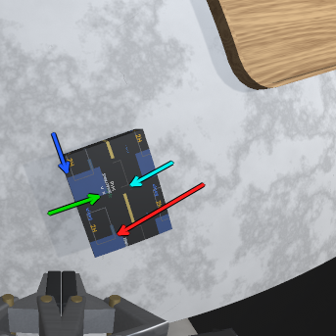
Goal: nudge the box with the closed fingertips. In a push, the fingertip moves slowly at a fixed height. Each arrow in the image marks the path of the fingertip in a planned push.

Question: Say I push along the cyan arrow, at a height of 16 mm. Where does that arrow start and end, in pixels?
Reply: From (171, 162) to (131, 184)

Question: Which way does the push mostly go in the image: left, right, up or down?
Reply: left

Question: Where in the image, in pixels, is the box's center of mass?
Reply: (116, 192)

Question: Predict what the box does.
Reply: It slides along with almost no turn.
